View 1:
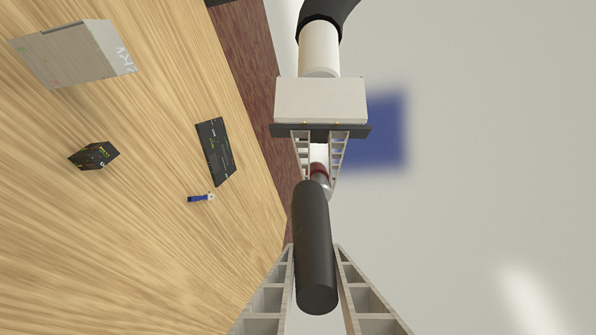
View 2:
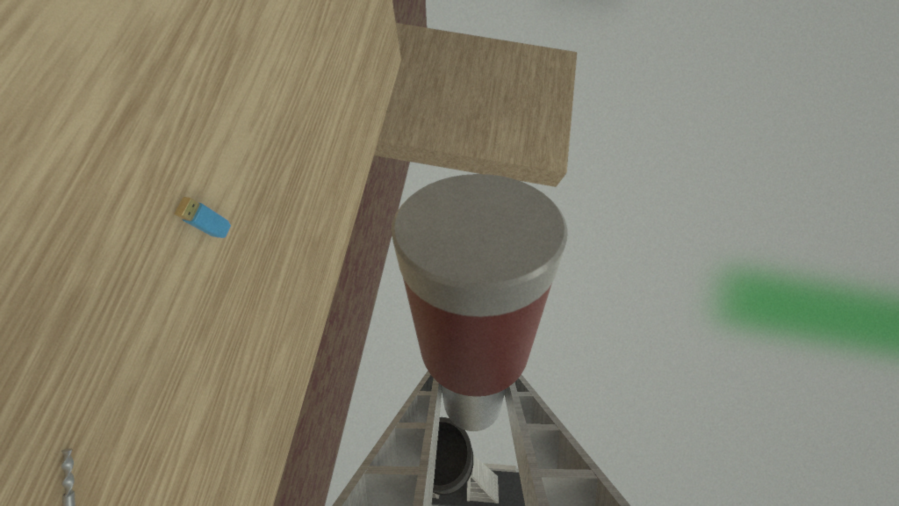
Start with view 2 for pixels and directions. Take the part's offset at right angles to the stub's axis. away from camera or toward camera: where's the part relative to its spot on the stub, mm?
toward camera, 9.4 mm

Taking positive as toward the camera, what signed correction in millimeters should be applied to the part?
-9.4 mm

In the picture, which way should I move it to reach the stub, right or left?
right

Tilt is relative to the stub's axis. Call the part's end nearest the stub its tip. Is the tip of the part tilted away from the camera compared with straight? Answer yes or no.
no

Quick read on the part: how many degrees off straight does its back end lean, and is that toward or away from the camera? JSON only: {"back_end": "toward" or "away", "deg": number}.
{"back_end": "away", "deg": 4}
